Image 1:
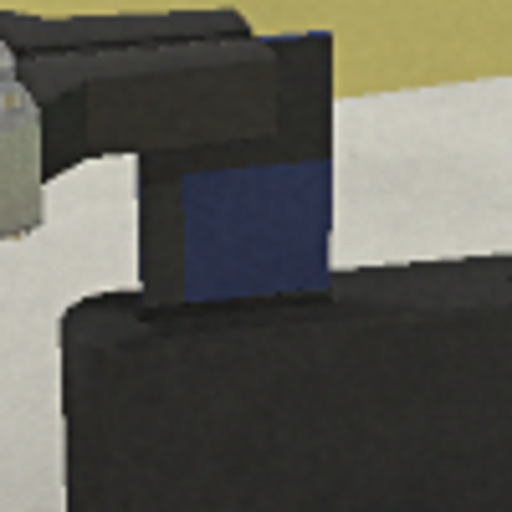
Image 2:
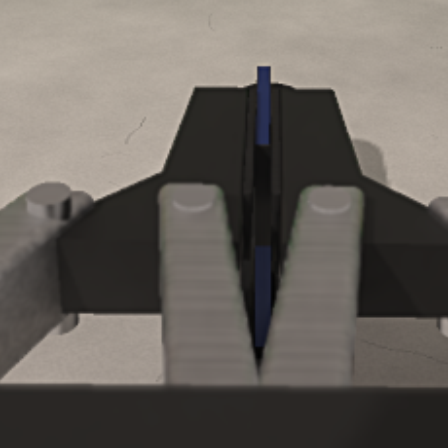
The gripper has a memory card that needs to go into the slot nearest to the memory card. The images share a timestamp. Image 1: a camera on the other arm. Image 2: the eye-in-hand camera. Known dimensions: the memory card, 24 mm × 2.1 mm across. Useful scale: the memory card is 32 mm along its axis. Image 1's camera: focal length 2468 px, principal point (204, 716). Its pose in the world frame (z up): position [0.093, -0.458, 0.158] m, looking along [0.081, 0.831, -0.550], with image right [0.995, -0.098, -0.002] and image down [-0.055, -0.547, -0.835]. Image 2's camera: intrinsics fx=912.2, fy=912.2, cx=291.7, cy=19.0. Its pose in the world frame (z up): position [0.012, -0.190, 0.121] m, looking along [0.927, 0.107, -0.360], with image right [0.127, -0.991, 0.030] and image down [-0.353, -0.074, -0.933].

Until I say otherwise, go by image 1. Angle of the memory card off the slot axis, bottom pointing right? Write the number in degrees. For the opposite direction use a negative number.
+1
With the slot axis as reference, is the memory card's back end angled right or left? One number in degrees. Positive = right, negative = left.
-1
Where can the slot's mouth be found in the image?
(236, 306)
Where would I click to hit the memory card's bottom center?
(235, 295)
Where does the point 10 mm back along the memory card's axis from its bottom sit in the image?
(235, 219)
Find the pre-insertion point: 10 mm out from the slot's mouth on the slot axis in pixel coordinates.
(236, 230)
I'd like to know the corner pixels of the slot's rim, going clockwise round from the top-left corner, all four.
(135, 310), (329, 291), (336, 301), (140, 320)
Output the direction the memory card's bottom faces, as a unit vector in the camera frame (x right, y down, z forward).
[0.02, 0.85, 0.53]
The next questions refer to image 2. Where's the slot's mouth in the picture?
(264, 299)
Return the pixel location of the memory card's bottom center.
(263, 291)
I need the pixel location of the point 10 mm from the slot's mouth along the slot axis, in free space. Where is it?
(265, 243)
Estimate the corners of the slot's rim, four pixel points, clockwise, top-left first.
(256, 249), (275, 250), (273, 357), (250, 357)
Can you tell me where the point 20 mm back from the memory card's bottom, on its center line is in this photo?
(263, 177)
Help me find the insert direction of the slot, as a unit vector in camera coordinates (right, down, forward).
[-0.03, 0.93, 0.36]
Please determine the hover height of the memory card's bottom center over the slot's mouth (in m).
0.001
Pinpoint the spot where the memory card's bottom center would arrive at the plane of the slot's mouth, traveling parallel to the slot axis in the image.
(263, 299)
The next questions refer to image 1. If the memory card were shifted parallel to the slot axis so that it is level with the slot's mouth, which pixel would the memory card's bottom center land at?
(235, 305)
